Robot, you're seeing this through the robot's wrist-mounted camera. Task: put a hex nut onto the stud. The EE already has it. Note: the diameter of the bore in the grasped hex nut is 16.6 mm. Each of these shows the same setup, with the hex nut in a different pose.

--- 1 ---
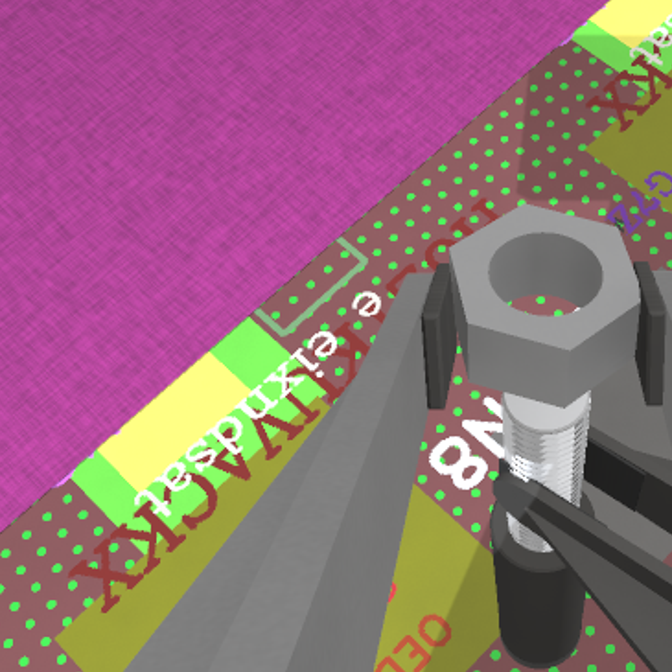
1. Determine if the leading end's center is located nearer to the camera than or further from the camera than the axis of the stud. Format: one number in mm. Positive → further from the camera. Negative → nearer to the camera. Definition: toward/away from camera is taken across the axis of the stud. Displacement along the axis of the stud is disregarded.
-1.9
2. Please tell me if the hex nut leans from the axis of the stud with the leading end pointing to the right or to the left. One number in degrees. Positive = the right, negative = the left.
-2
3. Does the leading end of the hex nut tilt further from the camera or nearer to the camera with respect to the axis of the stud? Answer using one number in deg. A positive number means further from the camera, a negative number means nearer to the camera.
-9
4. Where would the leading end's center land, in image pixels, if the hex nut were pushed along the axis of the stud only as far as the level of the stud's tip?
(540, 402)

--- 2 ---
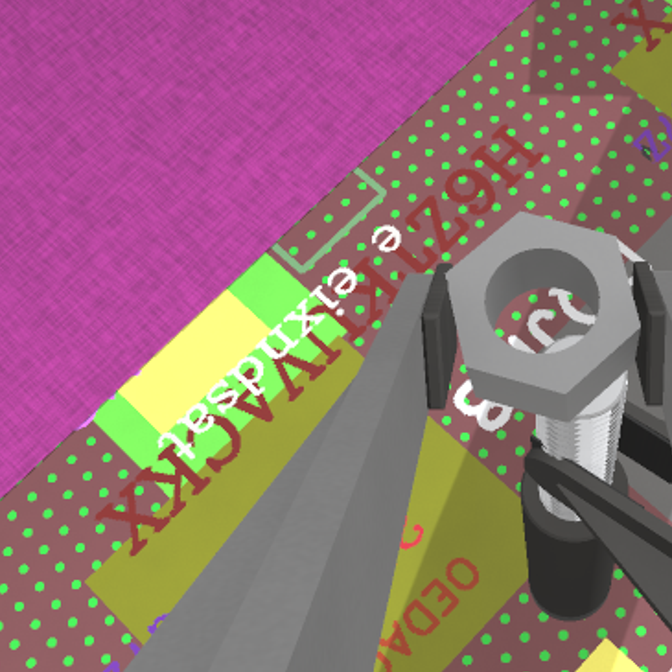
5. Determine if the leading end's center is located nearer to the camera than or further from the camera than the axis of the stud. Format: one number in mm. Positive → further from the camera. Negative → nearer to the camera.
1.3
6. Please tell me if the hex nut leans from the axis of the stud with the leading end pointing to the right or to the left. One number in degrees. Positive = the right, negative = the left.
2
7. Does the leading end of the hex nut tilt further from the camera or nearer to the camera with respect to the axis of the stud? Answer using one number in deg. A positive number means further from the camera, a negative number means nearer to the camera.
4
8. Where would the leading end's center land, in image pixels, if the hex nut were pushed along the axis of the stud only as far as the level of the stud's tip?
(547, 367)

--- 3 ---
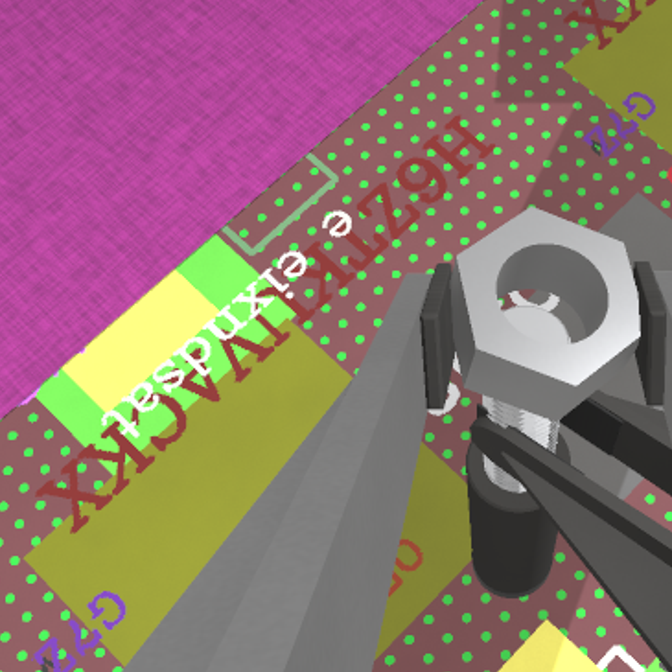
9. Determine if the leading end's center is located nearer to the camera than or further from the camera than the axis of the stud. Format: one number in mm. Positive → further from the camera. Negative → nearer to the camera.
-7.4
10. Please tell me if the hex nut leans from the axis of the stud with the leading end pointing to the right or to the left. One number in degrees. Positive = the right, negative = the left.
-9
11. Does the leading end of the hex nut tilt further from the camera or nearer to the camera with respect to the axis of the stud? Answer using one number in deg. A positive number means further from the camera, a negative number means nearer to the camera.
-1
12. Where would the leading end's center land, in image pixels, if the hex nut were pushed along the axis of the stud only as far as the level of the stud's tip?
(531, 382)

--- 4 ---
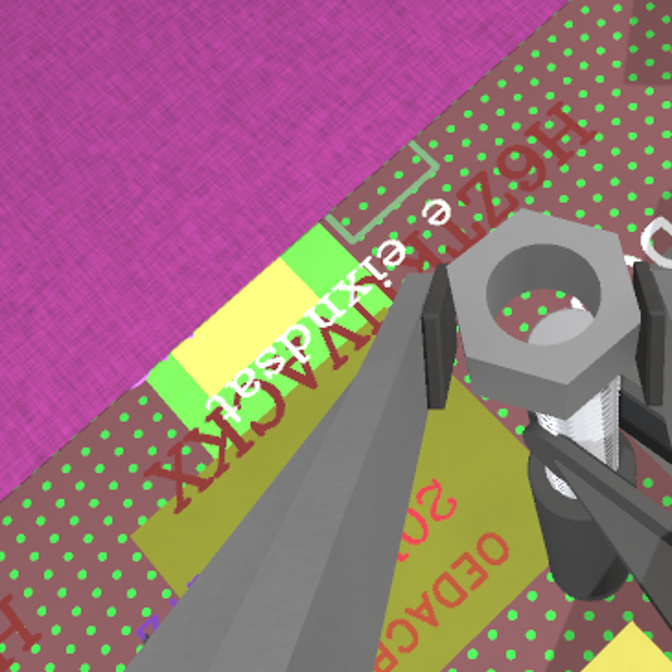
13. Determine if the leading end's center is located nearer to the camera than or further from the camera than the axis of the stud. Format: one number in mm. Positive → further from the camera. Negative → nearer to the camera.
-1.2
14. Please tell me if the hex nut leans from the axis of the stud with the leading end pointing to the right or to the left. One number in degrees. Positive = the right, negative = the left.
-3
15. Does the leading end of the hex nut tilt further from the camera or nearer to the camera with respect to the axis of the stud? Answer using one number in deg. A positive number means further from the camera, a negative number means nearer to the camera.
-1
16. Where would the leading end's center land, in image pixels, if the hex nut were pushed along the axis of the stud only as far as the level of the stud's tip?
(547, 358)

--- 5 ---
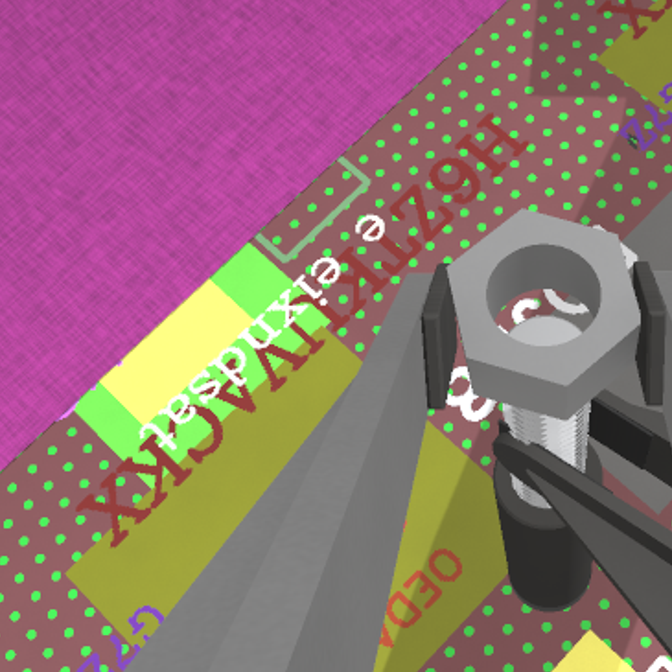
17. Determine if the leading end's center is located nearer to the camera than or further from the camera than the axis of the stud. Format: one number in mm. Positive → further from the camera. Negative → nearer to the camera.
-0.3
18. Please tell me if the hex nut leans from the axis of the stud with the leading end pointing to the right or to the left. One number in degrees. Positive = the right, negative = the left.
0
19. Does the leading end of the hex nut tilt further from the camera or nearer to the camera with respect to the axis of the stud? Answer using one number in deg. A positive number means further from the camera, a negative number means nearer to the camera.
0
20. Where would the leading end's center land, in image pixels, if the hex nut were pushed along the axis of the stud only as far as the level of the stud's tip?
(545, 357)

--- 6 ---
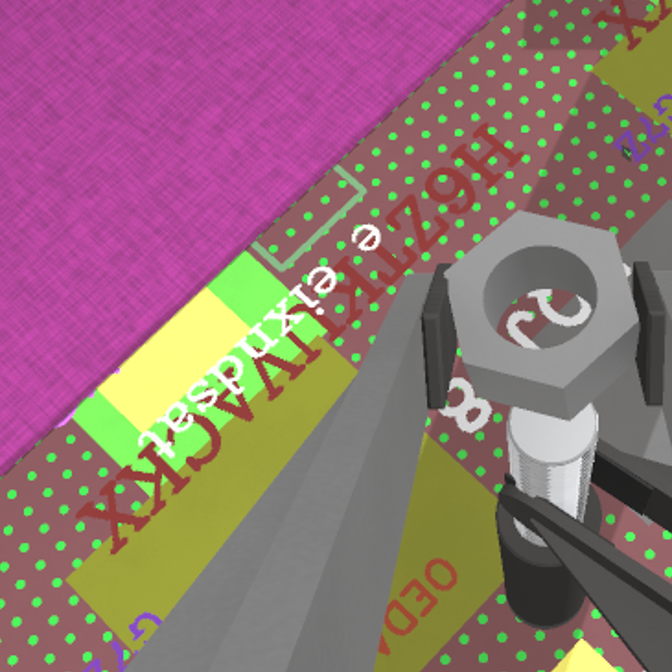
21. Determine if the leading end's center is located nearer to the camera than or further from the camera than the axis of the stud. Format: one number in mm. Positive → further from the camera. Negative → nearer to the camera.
7.5
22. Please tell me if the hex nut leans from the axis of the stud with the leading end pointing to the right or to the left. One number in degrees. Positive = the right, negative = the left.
6
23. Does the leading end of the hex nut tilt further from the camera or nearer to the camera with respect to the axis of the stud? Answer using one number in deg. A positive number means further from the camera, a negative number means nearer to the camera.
0
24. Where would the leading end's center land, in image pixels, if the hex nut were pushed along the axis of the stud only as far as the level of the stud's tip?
(547, 381)

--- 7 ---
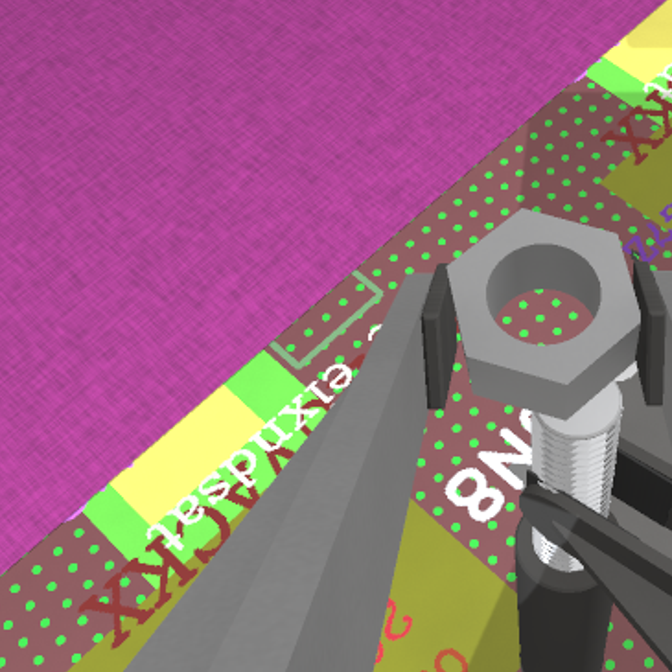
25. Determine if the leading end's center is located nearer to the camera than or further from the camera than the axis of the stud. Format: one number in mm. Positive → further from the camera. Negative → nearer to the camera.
0.7
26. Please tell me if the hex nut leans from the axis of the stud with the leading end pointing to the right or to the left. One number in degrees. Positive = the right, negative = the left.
1
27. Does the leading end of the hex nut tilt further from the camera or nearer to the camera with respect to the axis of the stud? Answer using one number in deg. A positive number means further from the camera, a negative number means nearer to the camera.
8
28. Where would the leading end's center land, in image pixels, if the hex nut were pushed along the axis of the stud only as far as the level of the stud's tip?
(544, 394)

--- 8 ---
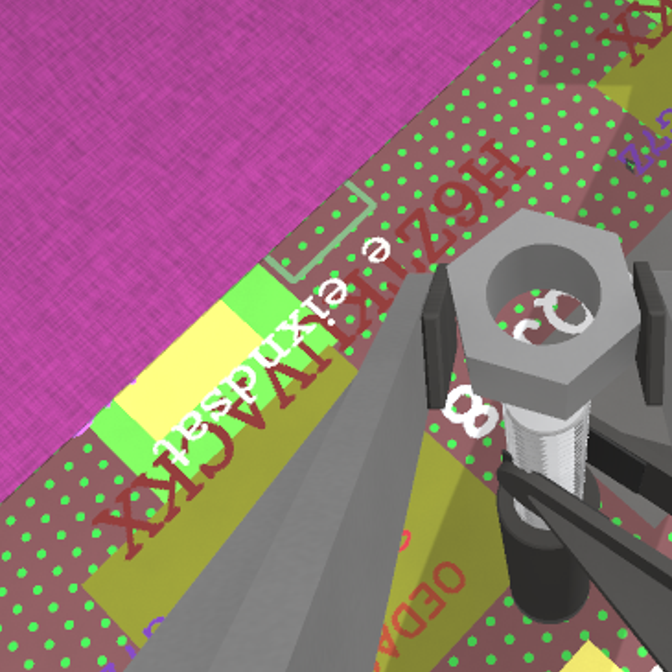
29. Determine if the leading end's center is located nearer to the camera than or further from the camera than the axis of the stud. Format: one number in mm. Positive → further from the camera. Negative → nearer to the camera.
0.0
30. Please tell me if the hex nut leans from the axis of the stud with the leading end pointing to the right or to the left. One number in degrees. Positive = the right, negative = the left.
0
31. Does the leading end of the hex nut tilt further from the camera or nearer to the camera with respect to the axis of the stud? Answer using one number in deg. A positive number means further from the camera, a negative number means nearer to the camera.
0
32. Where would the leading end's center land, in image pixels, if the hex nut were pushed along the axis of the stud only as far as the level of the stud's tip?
(546, 393)
